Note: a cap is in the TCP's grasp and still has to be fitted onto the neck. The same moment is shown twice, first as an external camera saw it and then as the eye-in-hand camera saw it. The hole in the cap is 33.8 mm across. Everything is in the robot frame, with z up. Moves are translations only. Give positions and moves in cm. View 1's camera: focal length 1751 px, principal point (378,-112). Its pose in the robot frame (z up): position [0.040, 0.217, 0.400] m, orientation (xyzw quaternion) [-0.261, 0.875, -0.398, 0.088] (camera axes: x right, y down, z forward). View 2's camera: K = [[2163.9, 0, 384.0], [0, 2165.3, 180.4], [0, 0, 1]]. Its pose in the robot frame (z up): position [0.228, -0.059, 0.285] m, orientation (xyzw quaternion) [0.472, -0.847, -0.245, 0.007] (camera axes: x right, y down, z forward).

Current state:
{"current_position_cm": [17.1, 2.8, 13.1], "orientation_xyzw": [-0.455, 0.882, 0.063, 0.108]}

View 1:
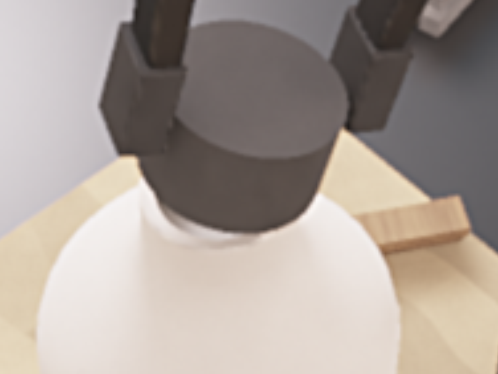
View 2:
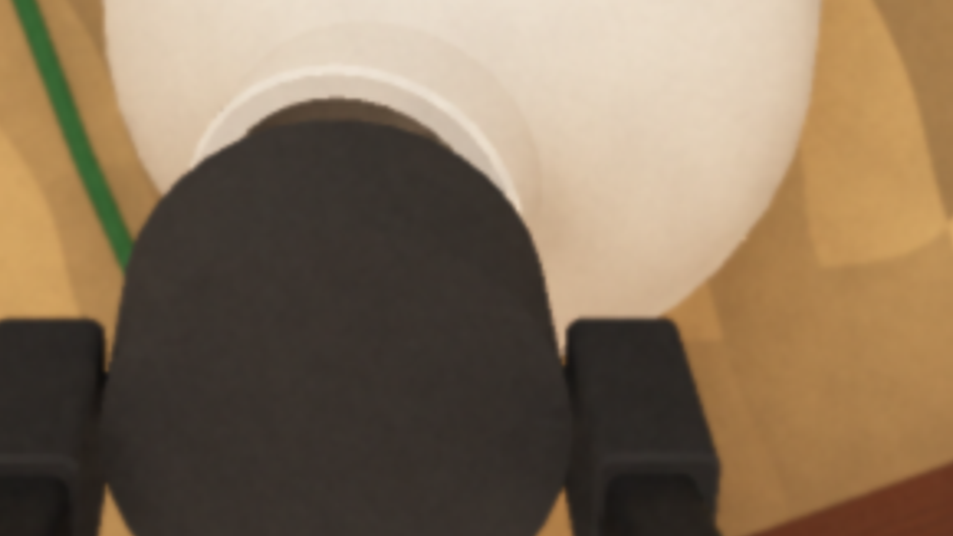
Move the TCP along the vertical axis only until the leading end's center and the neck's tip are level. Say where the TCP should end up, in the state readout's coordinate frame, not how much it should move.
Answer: [17.1, 2.8, 12.0]
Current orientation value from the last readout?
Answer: [-0.455, 0.882, 0.063, 0.108]
